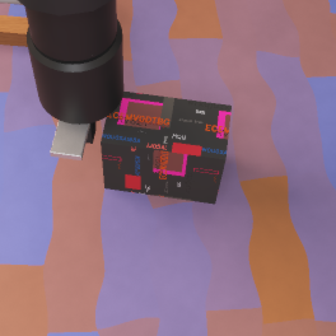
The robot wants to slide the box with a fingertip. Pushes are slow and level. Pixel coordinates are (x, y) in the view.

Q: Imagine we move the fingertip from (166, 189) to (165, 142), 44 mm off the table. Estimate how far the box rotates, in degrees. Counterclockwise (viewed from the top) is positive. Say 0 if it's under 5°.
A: 0
